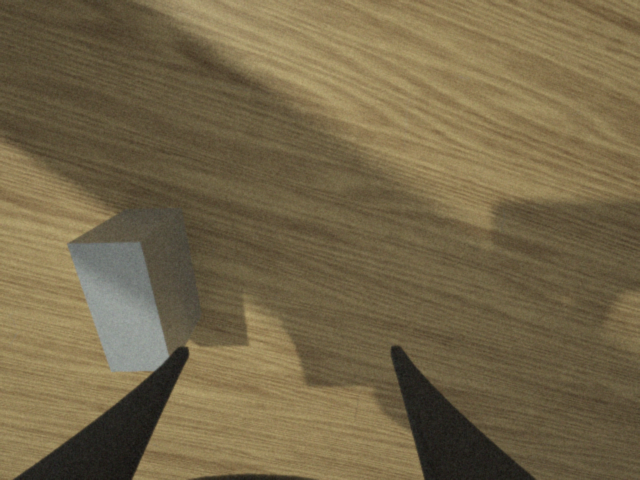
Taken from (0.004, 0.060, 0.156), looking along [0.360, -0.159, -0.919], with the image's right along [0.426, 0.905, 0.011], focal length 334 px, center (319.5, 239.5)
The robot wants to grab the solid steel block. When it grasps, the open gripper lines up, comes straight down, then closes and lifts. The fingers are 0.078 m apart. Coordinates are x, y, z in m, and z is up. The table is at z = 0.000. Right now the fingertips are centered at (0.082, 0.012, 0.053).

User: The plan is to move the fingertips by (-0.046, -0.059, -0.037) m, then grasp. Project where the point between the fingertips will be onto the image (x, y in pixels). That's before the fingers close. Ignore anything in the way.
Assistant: (138, 269)

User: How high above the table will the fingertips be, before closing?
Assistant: 0.016 m

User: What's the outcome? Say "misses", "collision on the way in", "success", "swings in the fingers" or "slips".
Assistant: success
